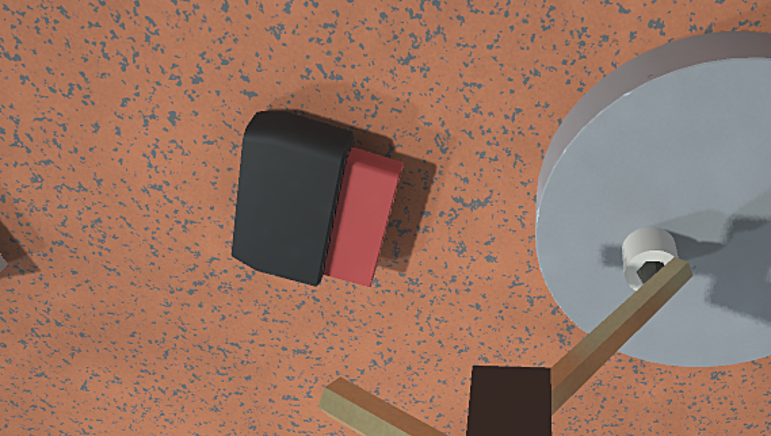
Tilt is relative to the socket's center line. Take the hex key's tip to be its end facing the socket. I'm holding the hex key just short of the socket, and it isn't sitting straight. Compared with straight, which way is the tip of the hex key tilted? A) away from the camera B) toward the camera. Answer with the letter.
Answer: A
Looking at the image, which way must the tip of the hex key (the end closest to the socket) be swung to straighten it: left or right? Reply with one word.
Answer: left
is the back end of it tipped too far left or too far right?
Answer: left
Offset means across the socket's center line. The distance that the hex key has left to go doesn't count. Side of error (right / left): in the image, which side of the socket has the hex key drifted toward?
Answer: Right
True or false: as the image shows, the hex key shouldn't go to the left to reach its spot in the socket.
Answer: False
